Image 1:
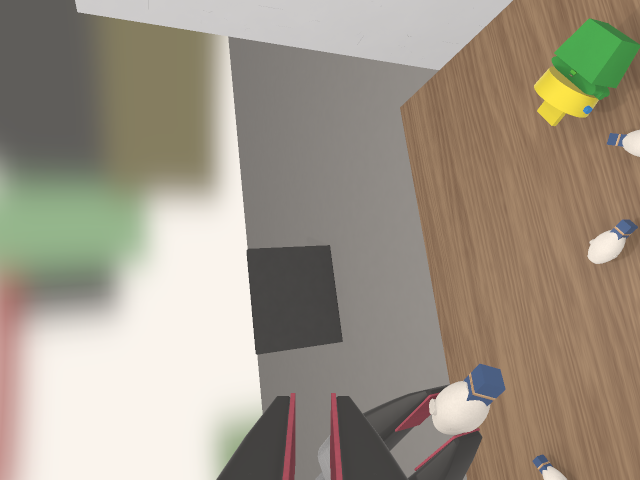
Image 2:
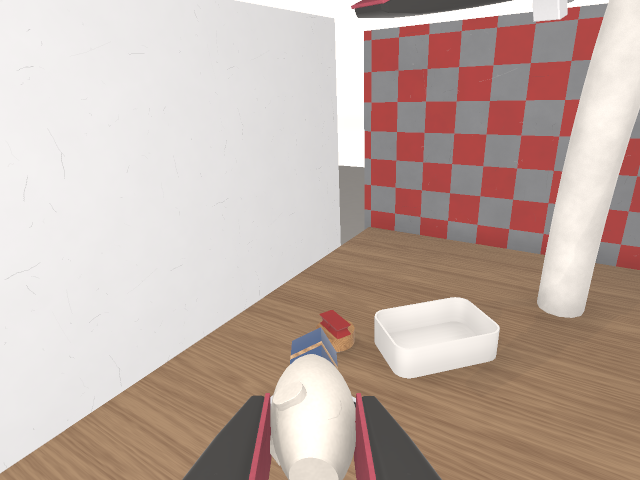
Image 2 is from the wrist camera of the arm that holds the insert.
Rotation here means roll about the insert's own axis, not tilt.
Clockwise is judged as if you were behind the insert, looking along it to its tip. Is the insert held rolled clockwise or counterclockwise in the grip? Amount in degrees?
29° counterclockwise

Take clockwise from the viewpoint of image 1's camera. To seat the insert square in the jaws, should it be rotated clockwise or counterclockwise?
counterclockwise

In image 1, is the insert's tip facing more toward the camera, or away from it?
toward
